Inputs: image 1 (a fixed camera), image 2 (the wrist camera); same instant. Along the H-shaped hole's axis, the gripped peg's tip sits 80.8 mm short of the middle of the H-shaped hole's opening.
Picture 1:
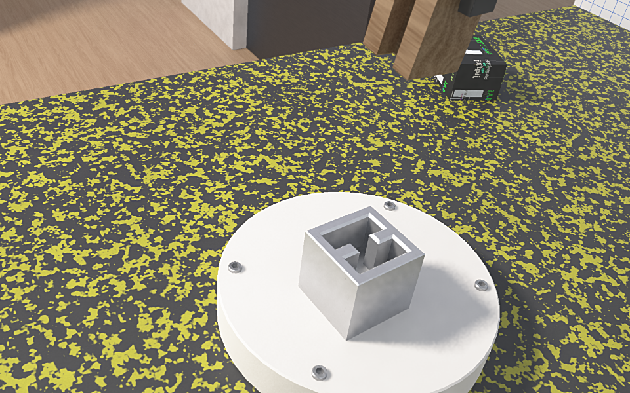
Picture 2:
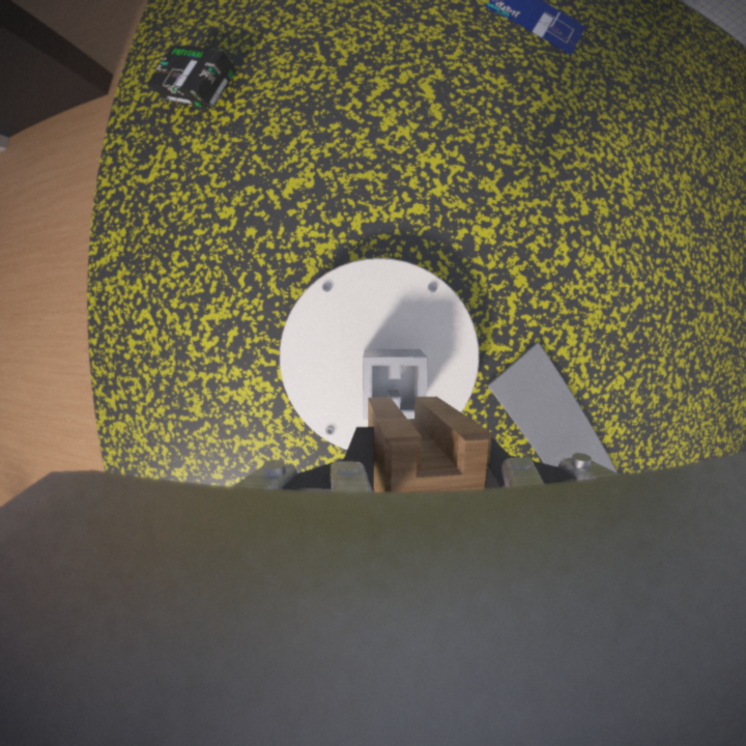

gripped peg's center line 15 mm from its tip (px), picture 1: (423, 19)
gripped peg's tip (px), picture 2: (401, 429)
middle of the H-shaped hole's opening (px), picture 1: (364, 241)
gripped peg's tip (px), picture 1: (409, 60)
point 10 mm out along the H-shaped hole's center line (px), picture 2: (395, 393)
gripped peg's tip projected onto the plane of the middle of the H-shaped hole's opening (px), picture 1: (370, 235)
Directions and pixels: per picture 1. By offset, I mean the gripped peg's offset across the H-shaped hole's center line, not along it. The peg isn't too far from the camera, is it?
Yes, it is.
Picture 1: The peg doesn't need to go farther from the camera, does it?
No, it doesn't.
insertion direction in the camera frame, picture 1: [-0.11, 0.78, 0.62]
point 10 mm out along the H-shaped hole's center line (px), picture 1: (368, 223)
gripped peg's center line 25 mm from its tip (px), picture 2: (416, 452)
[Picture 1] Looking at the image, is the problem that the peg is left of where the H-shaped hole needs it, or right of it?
It's right of it.
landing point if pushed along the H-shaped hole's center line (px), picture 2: (391, 380)
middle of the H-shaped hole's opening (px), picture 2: (394, 388)
